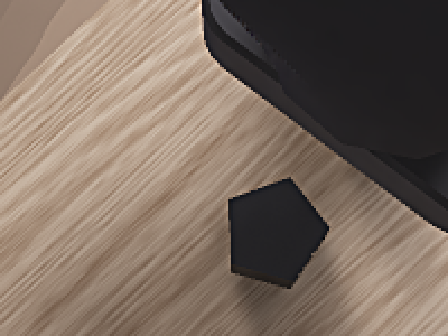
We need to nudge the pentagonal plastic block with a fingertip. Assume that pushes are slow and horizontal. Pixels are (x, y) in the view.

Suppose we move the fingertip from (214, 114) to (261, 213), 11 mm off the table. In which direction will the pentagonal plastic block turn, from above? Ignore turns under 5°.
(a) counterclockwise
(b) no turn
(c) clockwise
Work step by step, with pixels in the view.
In the view, it goes mostly down.
The center of mass is at (273, 235).
The push's line passes through the center of mass.
Pushing down, through the center of mass, slides it with almost no turn.
Answer: b
